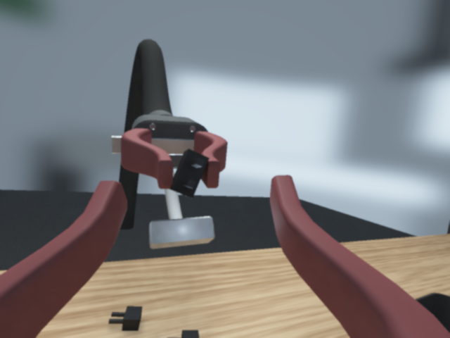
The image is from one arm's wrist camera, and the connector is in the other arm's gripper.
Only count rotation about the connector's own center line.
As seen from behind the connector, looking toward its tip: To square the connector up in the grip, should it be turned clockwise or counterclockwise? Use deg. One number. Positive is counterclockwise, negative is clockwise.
-23
